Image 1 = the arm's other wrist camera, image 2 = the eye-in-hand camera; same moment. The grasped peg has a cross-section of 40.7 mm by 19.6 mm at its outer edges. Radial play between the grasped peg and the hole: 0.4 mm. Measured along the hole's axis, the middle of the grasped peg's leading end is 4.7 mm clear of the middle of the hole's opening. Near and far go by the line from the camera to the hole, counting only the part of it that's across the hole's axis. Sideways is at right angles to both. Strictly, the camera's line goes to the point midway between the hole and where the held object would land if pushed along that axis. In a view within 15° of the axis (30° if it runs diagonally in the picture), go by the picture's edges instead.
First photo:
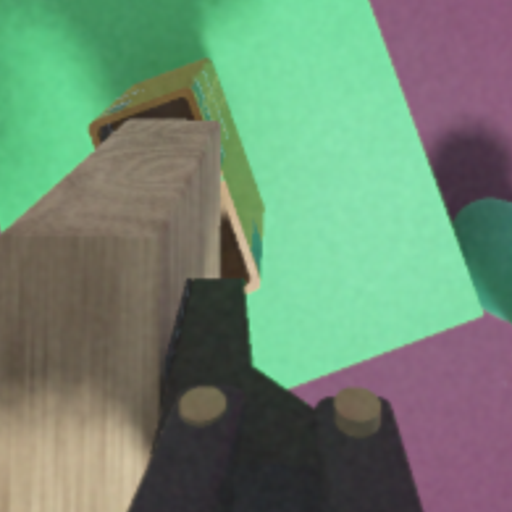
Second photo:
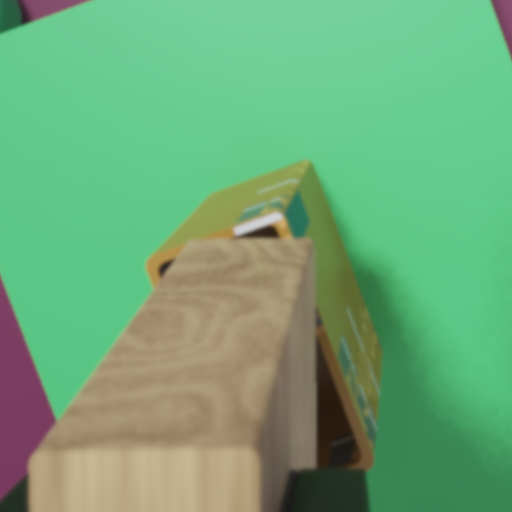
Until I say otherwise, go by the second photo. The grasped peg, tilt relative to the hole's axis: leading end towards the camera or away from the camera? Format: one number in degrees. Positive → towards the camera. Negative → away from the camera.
0.1

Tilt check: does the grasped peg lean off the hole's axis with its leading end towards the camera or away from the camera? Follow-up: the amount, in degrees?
Towards, 0.1°

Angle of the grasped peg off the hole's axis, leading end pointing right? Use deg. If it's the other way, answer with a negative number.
-2.0

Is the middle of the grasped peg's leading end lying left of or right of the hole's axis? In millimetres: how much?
Left, 0.9 mm

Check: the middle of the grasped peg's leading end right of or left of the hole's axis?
Left

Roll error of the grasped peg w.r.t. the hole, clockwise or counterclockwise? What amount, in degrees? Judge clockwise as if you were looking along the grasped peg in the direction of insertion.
Clockwise, 20.0°

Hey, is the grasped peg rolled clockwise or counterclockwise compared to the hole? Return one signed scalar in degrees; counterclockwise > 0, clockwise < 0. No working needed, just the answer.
-20.0

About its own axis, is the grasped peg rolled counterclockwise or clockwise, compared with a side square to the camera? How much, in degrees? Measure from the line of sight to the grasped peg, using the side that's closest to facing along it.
Counterclockwise, 18.8°

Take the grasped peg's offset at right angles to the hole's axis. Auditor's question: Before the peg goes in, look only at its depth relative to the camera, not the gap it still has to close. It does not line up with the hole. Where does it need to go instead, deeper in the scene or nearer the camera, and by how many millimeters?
Deeper in the scene, 1.2 mm
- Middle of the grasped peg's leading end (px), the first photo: (171, 221)
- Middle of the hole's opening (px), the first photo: (173, 205)
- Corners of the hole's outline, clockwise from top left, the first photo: (95, 128), (186, 94), (253, 283), (160, 317)
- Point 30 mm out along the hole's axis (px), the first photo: (143, 277)
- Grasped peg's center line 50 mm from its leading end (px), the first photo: (91, 382)
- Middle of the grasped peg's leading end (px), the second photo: (252, 368)
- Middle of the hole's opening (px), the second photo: (260, 363)
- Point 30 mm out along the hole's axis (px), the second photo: (216, 474)
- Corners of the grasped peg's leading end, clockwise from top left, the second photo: (186, 239), (314, 238), (316, 494), (190, 496)
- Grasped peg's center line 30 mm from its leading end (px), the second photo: (211, 488)
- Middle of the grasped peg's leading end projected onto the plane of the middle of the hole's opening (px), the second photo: (257, 354)
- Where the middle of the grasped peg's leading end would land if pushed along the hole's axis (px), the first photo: (175, 212)

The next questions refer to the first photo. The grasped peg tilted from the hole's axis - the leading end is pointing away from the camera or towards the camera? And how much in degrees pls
Away, 0.1°
